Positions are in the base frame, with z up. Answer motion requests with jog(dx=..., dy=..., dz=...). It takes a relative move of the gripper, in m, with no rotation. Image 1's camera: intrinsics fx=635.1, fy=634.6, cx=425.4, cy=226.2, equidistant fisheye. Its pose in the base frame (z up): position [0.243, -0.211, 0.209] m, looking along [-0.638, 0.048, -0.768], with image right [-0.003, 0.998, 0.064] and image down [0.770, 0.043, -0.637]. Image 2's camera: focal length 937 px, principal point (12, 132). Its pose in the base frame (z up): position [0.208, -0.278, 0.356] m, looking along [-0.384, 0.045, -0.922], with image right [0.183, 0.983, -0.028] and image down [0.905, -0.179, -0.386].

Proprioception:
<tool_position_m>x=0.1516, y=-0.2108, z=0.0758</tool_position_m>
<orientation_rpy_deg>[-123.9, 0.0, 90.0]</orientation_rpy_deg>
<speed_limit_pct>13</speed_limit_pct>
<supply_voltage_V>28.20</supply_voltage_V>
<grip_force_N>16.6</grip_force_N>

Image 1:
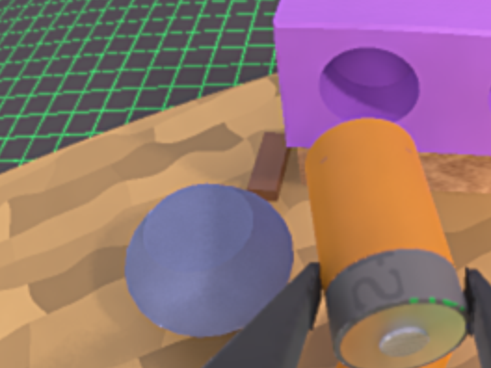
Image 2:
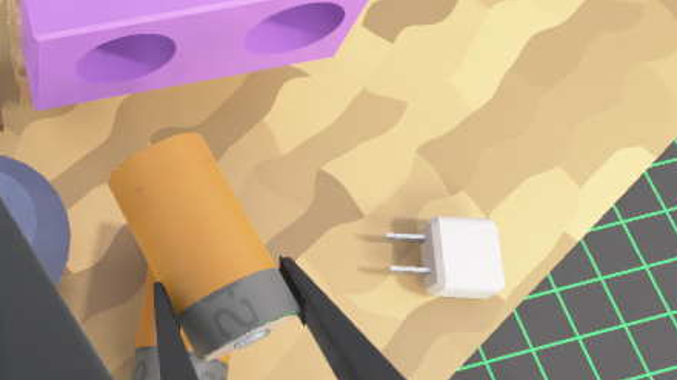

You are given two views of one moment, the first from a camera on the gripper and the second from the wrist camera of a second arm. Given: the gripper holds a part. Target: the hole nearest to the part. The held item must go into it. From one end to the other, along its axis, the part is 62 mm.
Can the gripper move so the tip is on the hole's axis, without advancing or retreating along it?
jog(dx=0.0000, dy=-0.0001, dz=-0.0026)
